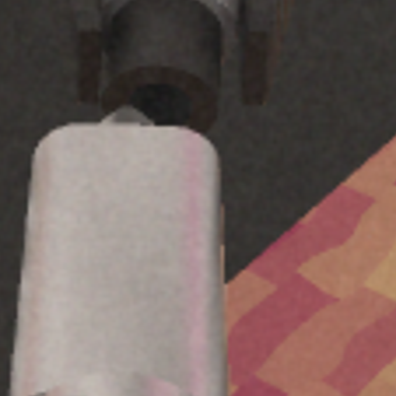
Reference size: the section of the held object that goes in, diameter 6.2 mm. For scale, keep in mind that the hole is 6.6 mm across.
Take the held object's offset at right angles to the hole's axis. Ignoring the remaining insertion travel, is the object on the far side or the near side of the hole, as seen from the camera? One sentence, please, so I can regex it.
It is on the near side.
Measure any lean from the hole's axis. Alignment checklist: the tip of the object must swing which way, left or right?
right
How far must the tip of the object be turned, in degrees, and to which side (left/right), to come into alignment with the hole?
3 degrees, right
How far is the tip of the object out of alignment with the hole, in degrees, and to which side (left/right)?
3 degrees, left
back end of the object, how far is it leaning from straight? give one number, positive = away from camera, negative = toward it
-13°
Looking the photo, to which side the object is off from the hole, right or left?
Left
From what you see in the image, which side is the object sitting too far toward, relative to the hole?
The left
